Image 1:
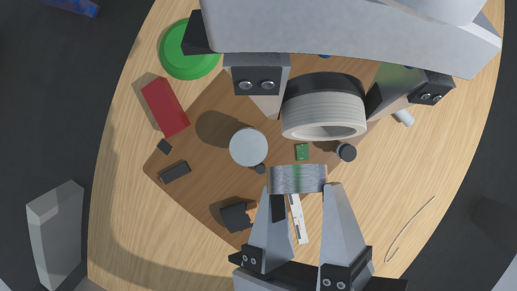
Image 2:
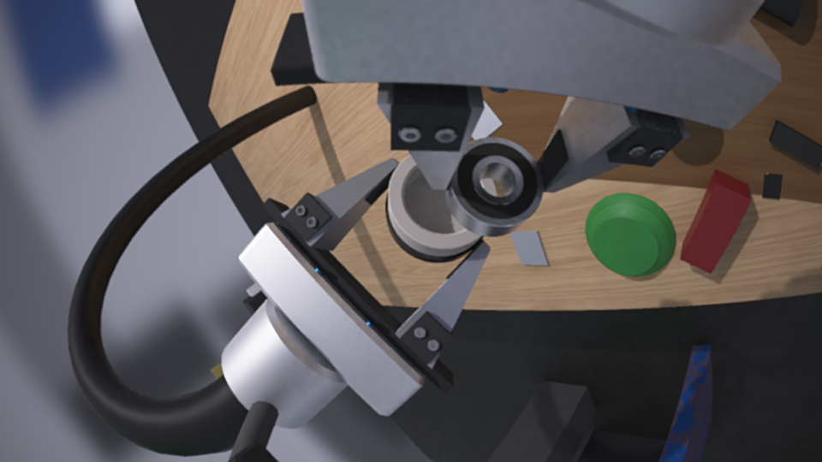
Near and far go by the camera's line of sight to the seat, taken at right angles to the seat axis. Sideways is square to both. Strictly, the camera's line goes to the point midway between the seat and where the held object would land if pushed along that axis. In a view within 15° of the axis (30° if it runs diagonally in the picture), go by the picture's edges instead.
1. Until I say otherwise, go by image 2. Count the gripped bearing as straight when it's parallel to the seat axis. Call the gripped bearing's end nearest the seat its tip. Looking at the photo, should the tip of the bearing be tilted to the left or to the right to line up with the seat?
To the left.
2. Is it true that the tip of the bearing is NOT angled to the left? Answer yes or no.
yes
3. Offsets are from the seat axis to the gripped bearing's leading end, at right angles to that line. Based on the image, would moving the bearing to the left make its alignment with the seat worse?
No
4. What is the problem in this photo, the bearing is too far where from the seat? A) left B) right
B
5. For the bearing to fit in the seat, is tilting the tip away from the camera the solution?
No
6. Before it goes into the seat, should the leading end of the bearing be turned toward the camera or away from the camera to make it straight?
toward
